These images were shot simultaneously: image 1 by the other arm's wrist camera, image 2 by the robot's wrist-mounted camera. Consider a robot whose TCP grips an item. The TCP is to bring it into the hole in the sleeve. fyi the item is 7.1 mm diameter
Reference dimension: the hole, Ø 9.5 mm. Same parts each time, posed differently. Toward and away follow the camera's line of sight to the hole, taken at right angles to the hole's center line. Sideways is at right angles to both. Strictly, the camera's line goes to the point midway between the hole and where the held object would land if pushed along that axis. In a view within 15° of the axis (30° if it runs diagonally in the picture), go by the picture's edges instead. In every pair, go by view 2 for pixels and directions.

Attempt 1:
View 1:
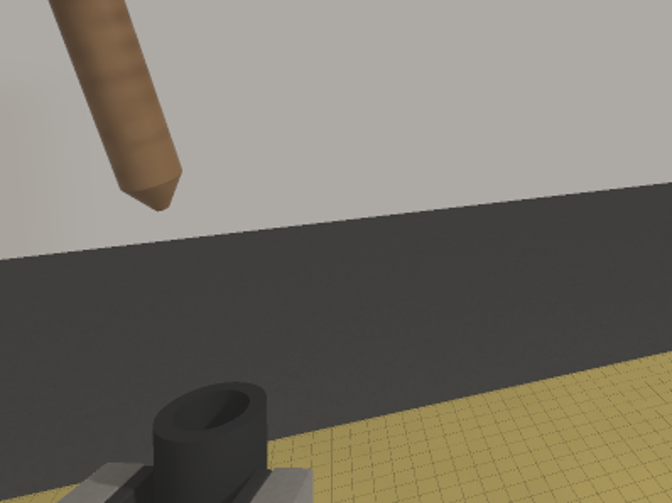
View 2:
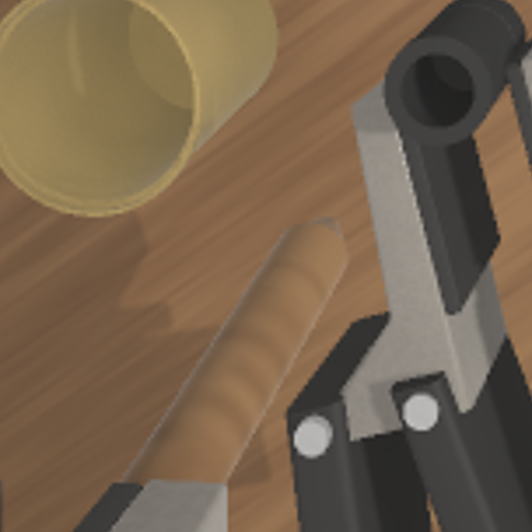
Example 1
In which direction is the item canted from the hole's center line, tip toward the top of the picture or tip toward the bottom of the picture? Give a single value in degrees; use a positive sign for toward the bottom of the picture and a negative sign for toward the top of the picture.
-16
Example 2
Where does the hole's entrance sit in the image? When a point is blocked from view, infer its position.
[437, 90]
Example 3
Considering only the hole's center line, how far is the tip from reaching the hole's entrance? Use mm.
29 mm

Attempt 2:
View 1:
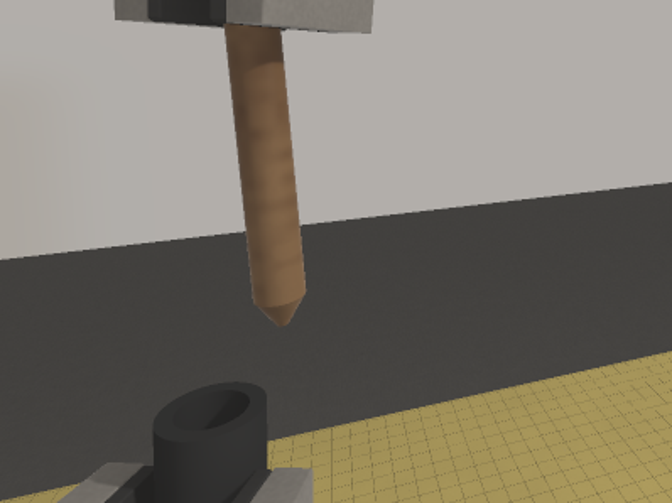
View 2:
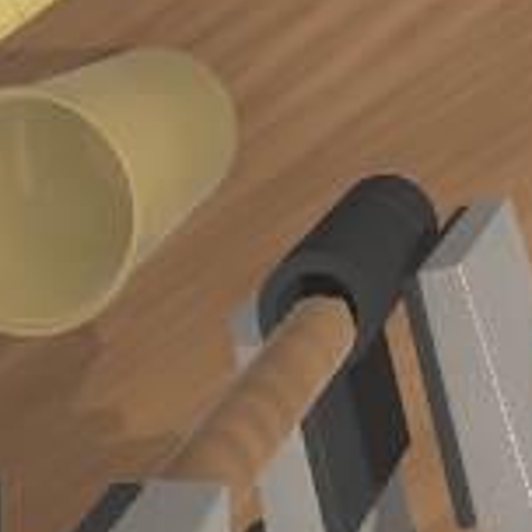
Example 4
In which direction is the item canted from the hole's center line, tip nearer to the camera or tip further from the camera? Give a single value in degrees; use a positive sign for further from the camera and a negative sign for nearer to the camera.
-5
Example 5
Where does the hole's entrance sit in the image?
[316, 313]
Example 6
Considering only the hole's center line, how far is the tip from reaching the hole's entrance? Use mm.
10 mm

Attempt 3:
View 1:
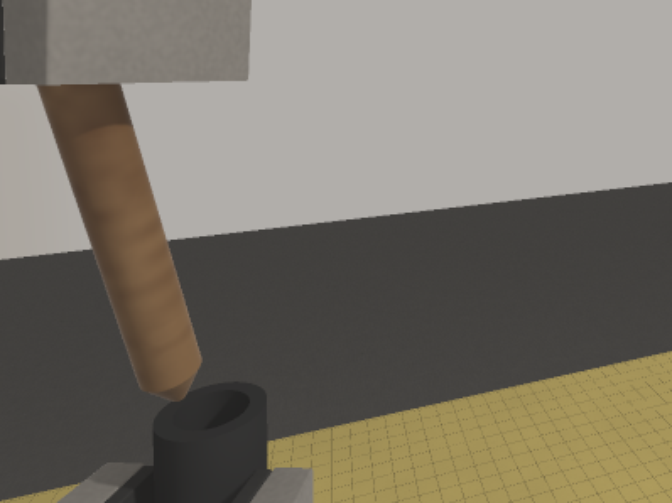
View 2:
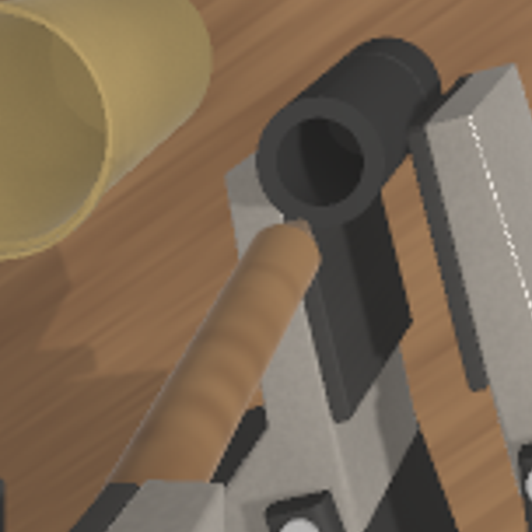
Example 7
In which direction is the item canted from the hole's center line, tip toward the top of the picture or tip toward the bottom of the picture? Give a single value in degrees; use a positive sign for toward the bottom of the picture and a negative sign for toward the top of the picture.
-15
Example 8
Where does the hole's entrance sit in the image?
[319, 162]
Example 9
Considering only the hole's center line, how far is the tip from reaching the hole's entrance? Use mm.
4 mm

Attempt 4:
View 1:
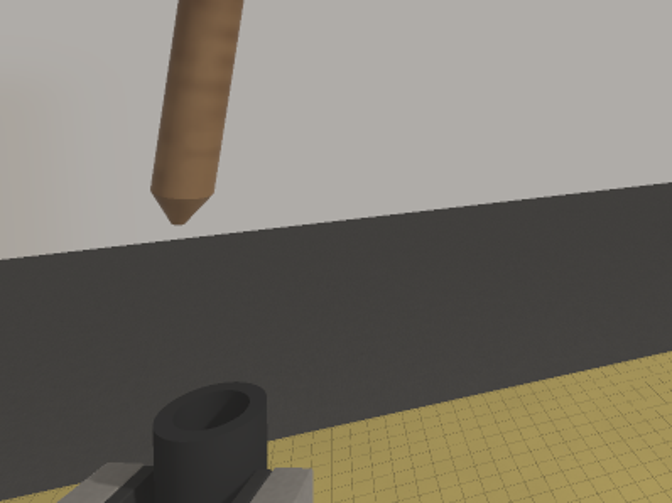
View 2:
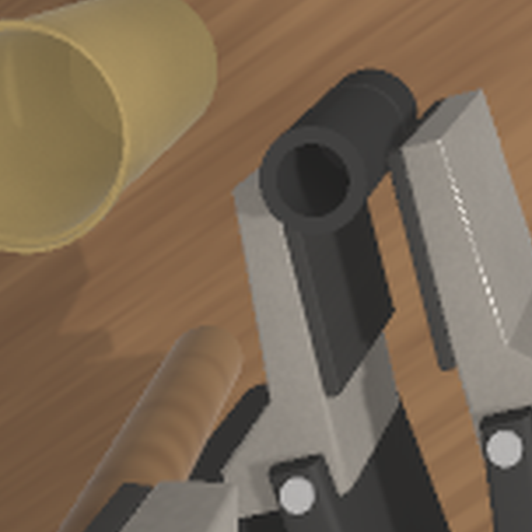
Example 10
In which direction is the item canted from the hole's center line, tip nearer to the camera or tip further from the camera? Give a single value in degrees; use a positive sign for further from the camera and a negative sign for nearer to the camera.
+8
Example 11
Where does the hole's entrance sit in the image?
[312, 180]
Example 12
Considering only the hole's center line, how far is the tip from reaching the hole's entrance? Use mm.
28 mm

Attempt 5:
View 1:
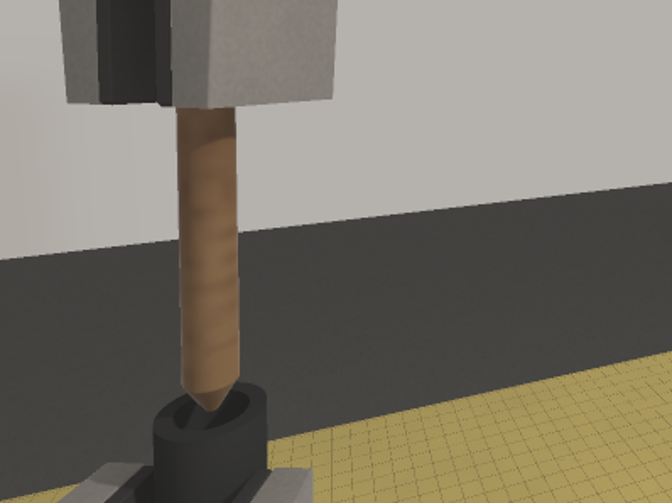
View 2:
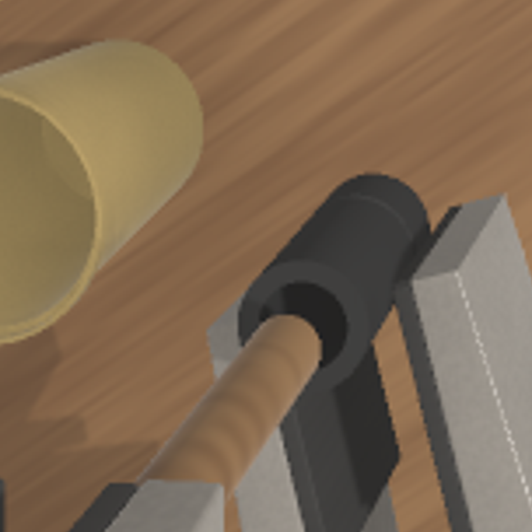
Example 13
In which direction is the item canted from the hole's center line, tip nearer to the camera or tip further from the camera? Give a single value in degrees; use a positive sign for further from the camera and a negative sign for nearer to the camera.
0
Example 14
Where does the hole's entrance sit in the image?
[302, 326]
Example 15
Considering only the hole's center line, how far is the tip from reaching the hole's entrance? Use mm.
0 mm

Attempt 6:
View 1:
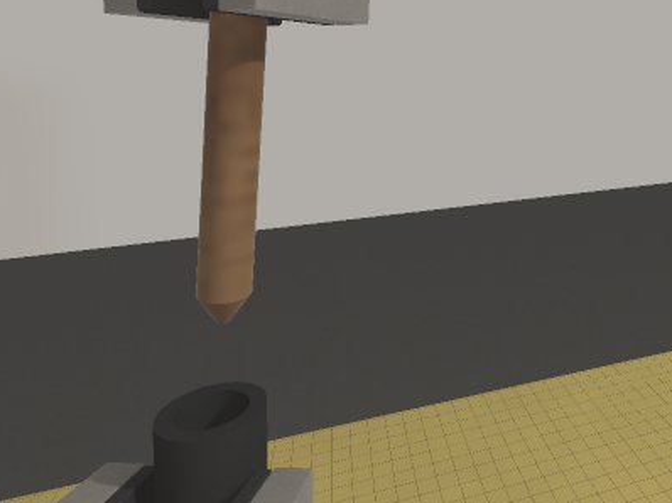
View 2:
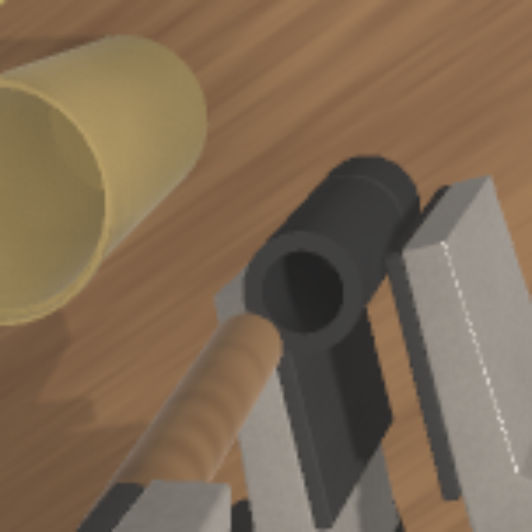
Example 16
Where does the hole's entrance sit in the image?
[302, 292]
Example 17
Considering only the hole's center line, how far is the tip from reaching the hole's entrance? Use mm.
12 mm
